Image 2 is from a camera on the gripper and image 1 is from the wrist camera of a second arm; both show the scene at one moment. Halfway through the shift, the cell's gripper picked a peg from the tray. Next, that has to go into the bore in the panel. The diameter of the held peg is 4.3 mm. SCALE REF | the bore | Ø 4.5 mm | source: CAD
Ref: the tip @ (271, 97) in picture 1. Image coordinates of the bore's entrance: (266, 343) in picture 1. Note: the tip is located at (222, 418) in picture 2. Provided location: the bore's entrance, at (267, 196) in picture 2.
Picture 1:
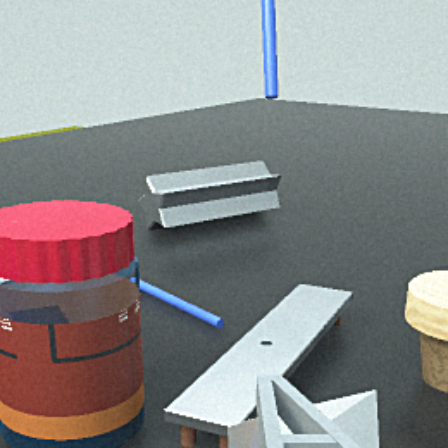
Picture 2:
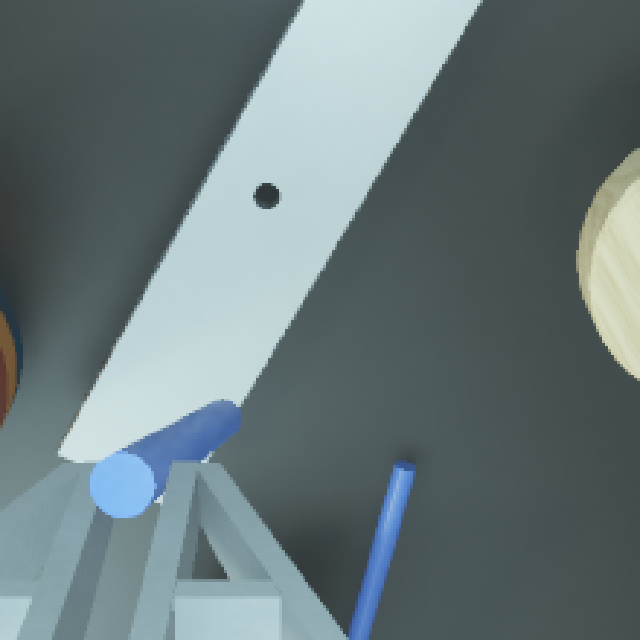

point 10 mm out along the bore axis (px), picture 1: (267, 318)
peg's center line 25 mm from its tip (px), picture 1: (268, 14)
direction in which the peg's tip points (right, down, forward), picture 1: [0.05, 0.99, 0.10]
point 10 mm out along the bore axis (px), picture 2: (265, 213)
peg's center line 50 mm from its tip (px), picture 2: (160, 459)
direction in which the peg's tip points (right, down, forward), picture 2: [0.03, -0.08, 1.00]
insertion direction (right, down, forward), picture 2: [0.00, -0.42, 0.91]
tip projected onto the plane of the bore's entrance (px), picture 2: (254, 207)
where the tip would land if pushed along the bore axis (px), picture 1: (261, 345)
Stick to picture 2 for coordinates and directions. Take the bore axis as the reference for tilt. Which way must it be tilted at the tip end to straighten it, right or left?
left
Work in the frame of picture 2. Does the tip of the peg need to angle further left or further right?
Further left
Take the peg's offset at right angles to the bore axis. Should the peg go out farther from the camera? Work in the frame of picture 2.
No
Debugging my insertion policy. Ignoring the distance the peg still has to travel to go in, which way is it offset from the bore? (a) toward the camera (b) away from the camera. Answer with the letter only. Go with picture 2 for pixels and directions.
b
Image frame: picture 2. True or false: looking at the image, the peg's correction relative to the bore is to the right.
True
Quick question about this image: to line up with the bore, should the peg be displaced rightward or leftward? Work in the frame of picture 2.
It should be displaced rightward.
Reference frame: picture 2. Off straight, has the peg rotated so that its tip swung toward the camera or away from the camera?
Away from the camera
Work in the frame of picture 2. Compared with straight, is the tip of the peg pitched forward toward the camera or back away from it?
The tip is pitched back away from the camera.
